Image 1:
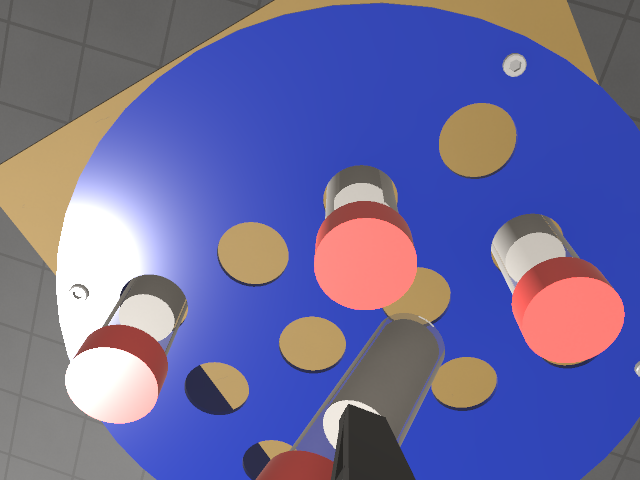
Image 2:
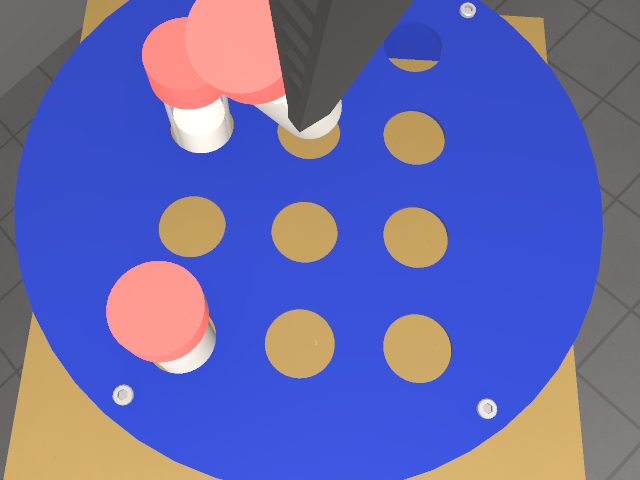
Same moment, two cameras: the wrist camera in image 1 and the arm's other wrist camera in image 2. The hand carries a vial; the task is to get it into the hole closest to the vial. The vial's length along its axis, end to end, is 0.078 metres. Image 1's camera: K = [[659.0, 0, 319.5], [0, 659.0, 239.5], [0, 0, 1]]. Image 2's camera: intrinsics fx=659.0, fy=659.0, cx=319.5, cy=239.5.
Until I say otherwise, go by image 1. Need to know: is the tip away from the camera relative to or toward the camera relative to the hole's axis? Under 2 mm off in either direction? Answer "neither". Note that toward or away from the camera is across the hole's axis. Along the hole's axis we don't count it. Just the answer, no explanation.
neither
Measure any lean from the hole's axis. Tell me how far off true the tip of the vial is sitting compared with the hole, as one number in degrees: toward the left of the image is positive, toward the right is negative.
-21.7°
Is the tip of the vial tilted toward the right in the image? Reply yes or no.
yes
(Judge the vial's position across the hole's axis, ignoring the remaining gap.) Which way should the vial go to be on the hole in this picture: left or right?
right
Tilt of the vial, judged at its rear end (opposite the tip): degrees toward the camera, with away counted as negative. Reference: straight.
6.6°
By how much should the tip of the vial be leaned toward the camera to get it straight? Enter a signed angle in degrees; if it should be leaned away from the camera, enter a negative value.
6.6°
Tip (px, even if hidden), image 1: (410, 343)
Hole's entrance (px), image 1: (415, 298)
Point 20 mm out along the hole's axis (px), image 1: (422, 332)
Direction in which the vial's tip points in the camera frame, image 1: [0.41, -0.36, 0.84]
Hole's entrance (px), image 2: (308, 130)
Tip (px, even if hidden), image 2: (310, 107)
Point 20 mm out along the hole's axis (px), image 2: (311, 101)
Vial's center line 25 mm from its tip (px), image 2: (294, 90)
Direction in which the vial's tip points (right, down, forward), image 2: [0.17, 0.00, 0.99]
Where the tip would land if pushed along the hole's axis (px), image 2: (307, 140)
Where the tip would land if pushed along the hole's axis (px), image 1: (403, 303)
